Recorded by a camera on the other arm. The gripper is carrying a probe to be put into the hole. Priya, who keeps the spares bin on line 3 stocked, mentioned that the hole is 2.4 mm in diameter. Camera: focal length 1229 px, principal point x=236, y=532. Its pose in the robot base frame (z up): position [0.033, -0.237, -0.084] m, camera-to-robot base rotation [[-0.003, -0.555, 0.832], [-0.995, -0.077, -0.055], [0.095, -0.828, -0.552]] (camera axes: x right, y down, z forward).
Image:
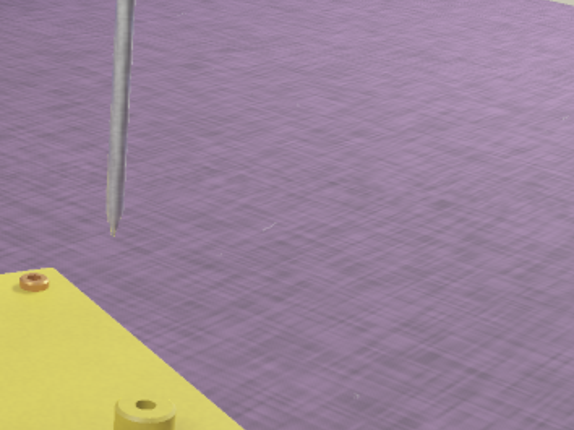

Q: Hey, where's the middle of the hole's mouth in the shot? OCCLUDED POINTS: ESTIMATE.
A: x=145, y=404
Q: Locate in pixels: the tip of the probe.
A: x=113, y=236
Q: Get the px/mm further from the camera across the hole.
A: 4.1
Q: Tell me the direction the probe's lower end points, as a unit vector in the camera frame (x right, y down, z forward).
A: [-0.10, 0.88, 0.47]
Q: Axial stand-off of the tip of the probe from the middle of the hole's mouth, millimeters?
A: 19 mm
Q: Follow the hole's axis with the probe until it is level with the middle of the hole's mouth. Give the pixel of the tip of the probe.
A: x=106, y=392
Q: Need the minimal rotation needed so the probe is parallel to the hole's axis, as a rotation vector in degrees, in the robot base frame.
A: [0, -5, 0]
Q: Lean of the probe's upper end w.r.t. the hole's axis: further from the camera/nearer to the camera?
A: Further
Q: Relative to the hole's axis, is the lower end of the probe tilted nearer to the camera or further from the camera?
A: Nearer
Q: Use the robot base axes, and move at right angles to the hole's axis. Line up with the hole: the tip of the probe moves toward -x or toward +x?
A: -x
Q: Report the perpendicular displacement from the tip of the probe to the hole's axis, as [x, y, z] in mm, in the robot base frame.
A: [-2.2, -4.6, 0.0]
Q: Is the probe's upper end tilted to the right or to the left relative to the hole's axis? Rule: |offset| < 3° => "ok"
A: ok
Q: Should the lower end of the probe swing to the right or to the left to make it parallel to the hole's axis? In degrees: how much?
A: 0.5° right
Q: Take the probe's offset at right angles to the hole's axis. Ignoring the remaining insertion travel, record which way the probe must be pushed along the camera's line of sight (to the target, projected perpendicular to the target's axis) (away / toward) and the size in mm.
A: Toward, 2 mm
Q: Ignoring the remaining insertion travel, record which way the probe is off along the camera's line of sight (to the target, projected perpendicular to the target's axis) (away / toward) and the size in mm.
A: Away, 2 mm
